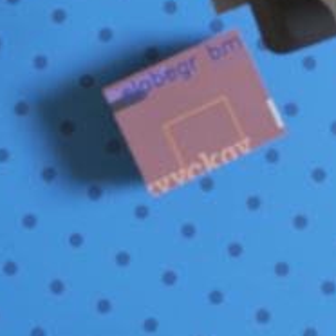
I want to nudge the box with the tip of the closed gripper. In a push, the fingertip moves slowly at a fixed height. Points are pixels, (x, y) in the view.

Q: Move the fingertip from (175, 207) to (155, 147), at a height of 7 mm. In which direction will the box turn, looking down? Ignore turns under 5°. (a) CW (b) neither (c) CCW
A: a
